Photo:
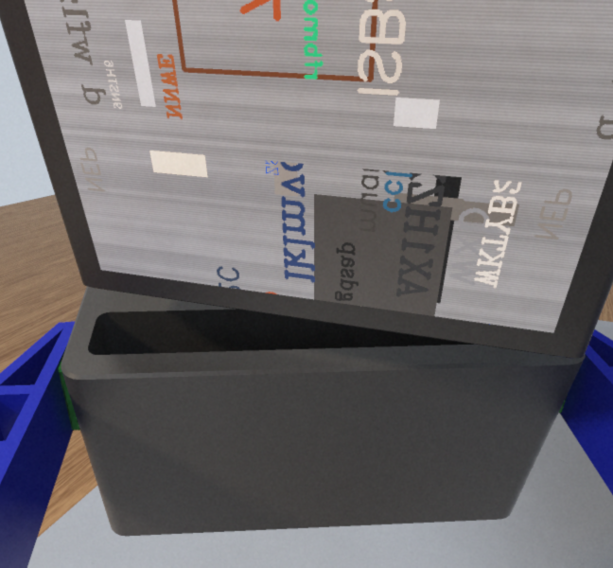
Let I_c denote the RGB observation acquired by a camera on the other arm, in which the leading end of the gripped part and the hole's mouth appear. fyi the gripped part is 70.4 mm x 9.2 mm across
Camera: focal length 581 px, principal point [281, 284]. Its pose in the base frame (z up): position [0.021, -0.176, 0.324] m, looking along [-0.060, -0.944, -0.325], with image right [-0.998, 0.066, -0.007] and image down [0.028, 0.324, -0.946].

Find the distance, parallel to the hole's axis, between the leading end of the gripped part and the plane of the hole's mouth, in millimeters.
12 mm
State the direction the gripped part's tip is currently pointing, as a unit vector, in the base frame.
[-0.05, -0.32, -0.94]
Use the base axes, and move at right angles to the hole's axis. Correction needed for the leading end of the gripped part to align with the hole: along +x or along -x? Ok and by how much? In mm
0 mm
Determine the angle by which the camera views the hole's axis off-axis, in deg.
47.9°
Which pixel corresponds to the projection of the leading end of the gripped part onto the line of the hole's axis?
[311, 271]
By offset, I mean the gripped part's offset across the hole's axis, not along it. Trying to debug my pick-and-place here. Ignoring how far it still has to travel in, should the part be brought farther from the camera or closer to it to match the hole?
Farther
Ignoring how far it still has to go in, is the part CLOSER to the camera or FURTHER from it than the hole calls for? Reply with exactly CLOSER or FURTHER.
CLOSER
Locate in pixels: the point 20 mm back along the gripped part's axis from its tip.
[314, 181]
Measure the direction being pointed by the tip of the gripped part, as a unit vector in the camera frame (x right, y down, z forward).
[0.04, 0.79, 0.62]
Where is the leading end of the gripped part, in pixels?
[314, 305]
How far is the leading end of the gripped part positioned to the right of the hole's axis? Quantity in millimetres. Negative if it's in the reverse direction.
+1
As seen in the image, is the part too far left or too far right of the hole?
Too far right
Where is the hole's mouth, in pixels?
[308, 327]
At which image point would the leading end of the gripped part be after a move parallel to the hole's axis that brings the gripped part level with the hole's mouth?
[311, 362]
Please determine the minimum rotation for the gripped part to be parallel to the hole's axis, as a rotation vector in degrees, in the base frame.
[0, -3, 1]
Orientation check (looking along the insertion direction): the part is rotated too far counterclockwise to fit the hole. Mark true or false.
False
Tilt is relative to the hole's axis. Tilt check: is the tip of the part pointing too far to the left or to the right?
right
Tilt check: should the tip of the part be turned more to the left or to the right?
left
